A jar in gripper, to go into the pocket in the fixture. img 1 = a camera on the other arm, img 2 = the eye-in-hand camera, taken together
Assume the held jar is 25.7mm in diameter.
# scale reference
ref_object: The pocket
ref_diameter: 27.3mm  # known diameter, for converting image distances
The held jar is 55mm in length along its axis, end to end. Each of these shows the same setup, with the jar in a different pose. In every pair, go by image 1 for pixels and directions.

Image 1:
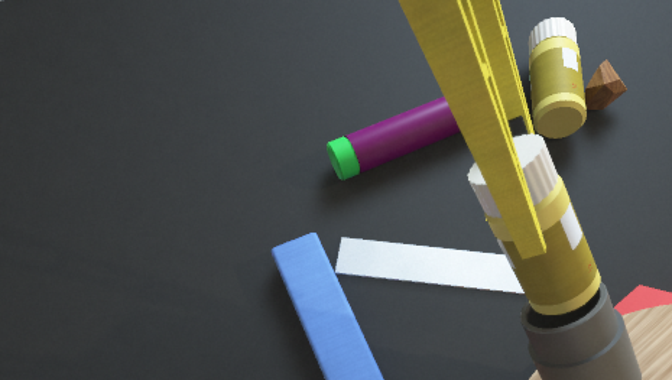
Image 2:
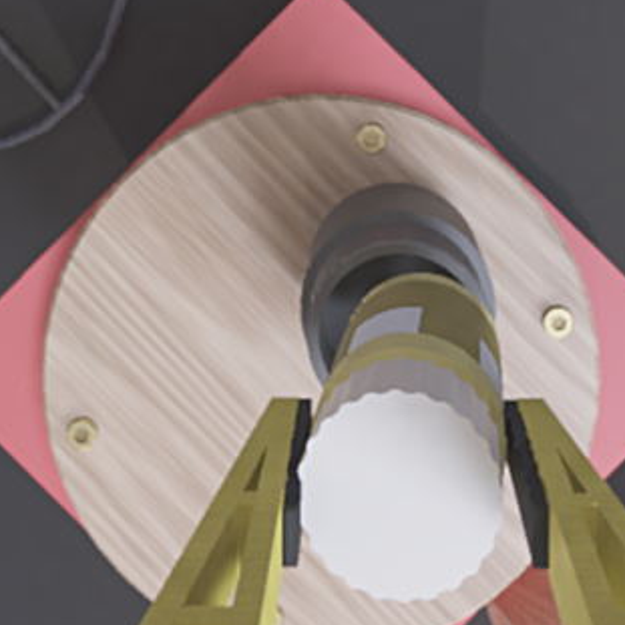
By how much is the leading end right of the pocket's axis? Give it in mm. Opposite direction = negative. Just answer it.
3

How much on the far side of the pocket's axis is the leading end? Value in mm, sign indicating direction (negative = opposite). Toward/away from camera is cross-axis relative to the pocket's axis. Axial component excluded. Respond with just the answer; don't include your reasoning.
3

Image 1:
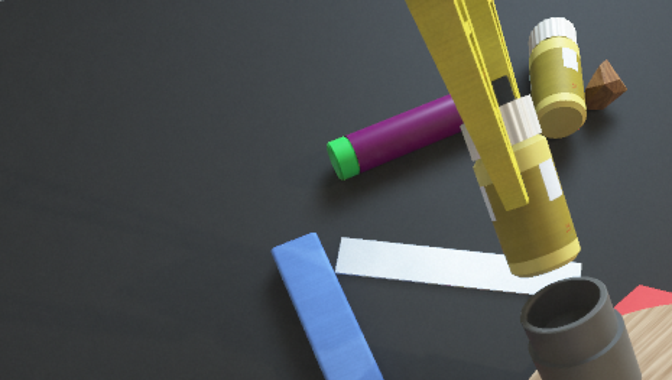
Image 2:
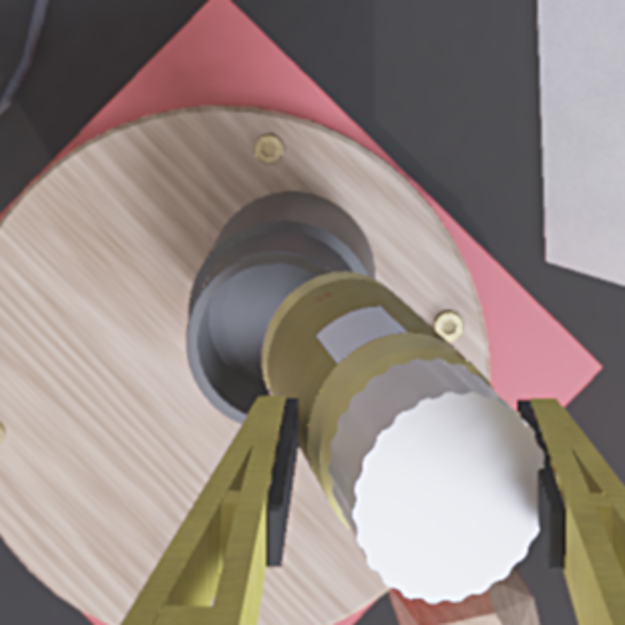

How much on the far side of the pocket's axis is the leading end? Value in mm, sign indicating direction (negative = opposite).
11

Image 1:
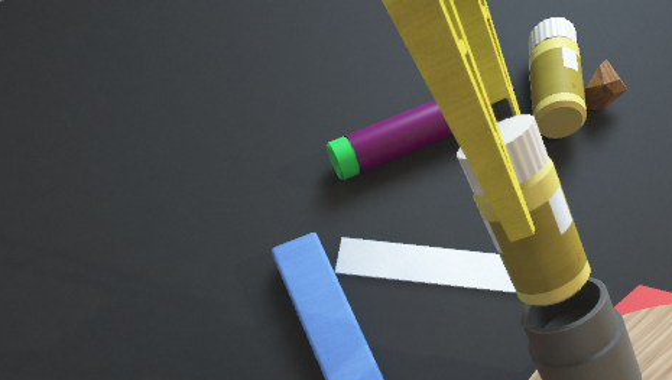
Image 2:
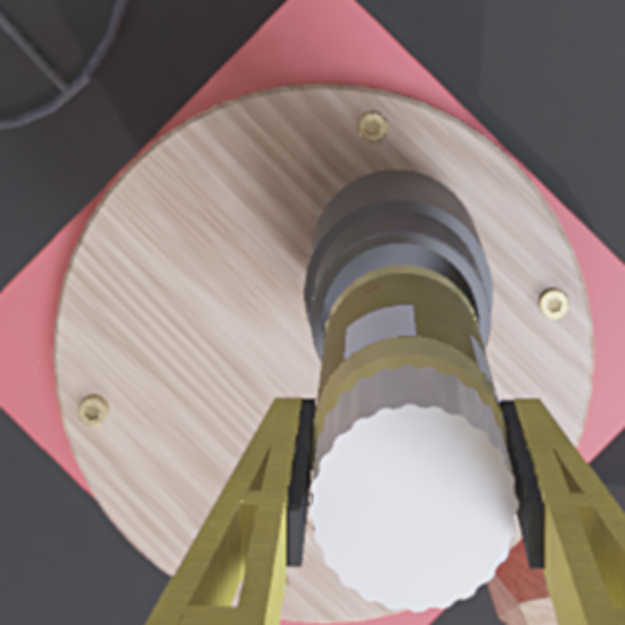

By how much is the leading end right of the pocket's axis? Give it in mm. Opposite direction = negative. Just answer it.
0

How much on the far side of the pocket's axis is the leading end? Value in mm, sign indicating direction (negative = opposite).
0

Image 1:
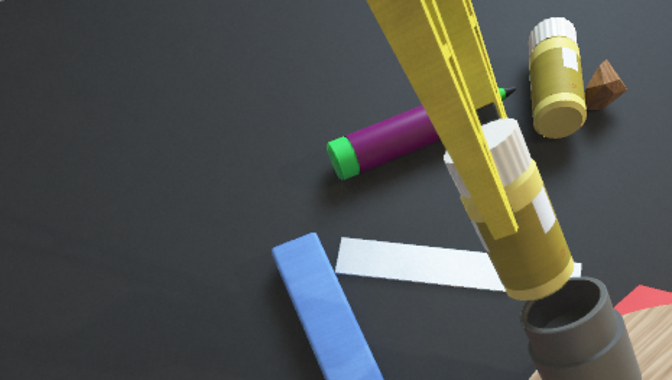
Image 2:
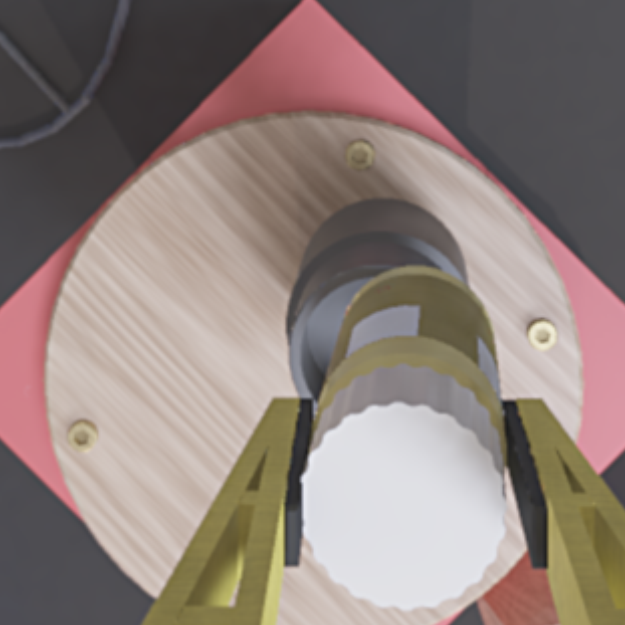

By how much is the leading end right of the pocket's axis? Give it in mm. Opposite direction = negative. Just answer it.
-4

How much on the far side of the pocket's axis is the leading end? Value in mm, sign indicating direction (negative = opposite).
8

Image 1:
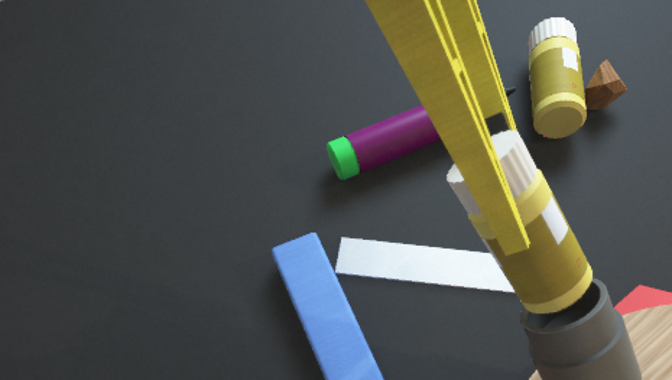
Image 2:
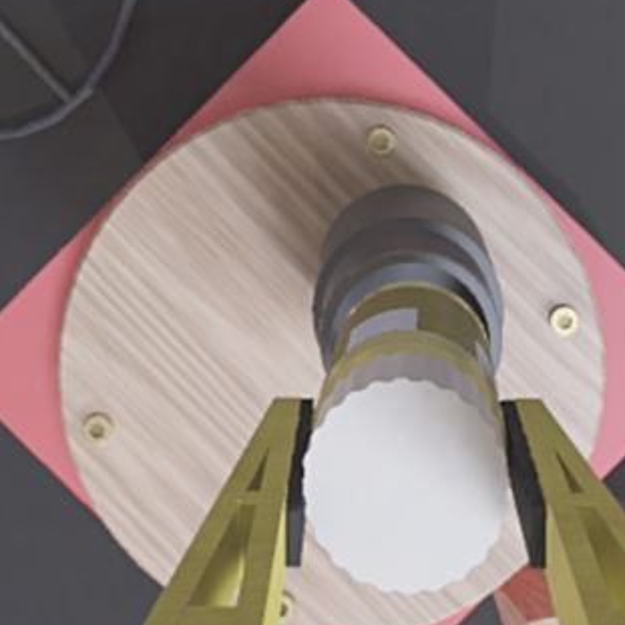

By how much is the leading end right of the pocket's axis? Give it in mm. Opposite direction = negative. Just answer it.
1

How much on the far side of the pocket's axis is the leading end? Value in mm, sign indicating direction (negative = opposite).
0
